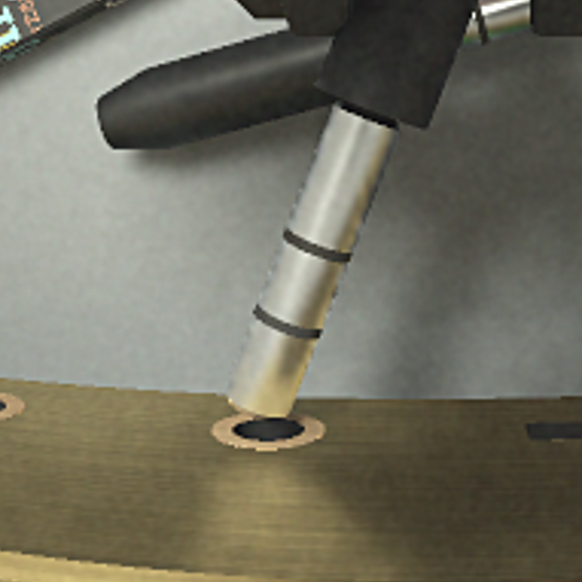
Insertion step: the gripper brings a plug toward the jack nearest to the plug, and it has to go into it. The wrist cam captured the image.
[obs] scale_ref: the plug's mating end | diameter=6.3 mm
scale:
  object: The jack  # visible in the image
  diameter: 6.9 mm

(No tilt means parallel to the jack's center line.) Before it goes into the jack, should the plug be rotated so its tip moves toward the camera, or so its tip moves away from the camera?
It should be rotated so its tip moves toward the camera.

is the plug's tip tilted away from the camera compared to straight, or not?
yes

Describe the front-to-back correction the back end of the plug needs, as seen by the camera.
Leaning away from the camera

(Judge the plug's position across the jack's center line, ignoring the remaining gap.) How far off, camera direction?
2 mm too close to the camera.

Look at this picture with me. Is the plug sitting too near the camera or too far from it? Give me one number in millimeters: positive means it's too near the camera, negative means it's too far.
+2 mm

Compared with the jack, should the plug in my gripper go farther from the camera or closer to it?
It should go farther from the camera.

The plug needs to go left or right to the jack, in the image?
Right

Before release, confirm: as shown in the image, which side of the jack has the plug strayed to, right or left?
Left

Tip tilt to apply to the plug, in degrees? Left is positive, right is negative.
-21°
